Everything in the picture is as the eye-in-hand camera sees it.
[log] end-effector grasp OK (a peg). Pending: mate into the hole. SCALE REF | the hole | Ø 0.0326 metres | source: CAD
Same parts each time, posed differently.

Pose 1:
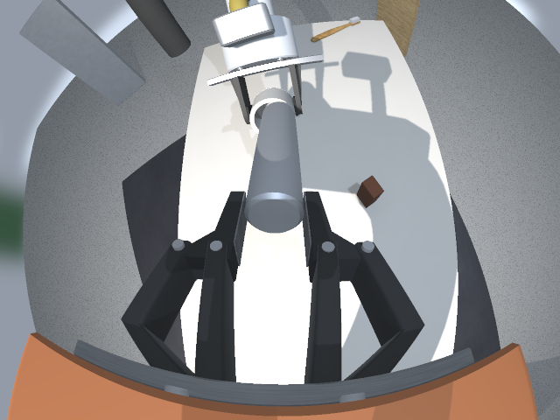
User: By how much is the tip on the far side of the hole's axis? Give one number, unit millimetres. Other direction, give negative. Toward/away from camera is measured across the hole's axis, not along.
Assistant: -4
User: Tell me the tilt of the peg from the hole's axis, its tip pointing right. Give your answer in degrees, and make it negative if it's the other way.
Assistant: 1
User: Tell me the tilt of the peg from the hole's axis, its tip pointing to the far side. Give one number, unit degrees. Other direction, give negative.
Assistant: 2
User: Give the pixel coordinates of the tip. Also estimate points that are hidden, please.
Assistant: [278, 115]
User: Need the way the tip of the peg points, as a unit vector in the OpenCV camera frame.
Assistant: [0.01, -0.73, 0.68]

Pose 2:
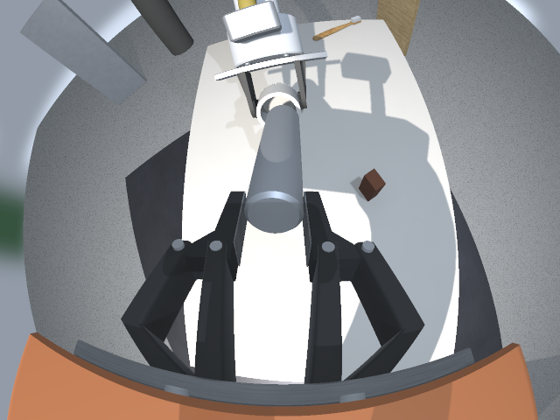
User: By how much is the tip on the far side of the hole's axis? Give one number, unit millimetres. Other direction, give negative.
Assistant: 1
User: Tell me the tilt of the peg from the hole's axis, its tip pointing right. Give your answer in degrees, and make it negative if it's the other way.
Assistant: 2
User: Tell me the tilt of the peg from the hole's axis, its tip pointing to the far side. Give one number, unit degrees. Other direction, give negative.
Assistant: 4
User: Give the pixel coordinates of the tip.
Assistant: [282, 119]
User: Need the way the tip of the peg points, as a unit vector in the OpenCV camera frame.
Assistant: [0.05, -0.71, 0.70]
